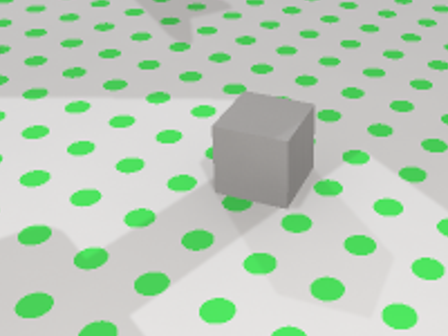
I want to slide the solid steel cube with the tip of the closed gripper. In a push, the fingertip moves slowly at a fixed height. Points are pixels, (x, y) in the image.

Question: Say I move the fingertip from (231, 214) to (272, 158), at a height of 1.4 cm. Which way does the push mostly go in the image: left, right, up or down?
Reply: up

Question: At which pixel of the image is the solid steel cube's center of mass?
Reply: (265, 148)

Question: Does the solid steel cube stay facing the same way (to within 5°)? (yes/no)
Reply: no
